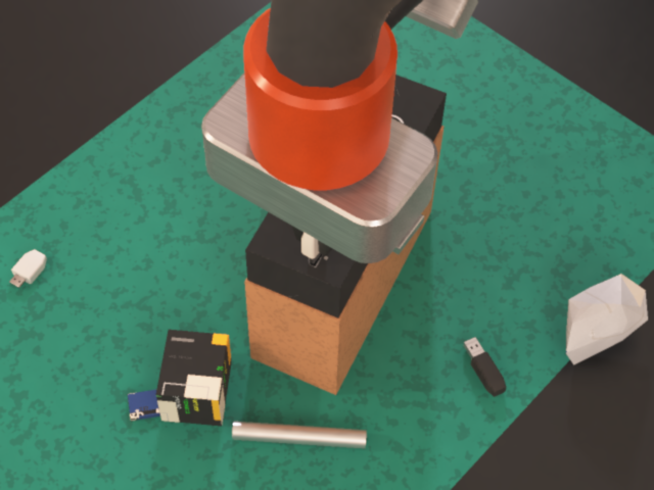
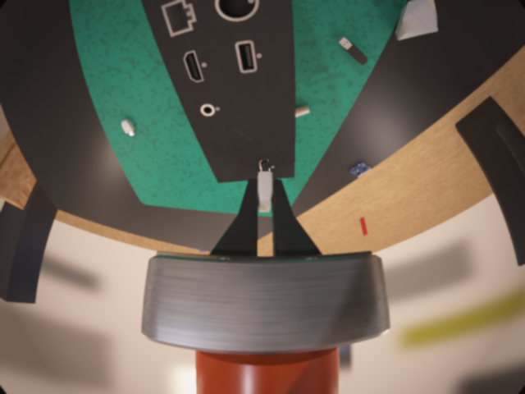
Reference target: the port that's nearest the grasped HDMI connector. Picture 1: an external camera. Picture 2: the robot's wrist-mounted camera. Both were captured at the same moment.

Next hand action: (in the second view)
Roll the grasped HDMI connector 8° counterclockwise, as seen from its back end. Then slide it straight in.
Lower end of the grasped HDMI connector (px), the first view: [317, 253]
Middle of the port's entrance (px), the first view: [317, 254]
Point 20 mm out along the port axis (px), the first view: [317, 234]
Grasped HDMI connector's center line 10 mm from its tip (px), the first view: [317, 242]
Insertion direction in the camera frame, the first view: [-0.02, 0.54, 0.84]
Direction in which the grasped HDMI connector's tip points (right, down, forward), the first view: [0.00, 0.54, 0.84]
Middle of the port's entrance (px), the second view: [264, 167]
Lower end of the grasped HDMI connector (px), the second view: [264, 169]
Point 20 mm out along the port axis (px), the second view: [265, 193]
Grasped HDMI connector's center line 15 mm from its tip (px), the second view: [264, 188]
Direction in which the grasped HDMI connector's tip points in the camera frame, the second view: [0.00, -0.86, 0.51]
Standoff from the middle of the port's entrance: 0.15 cm
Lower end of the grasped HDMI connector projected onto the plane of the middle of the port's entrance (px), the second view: [264, 167]
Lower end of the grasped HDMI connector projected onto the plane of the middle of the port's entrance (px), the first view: [317, 254]
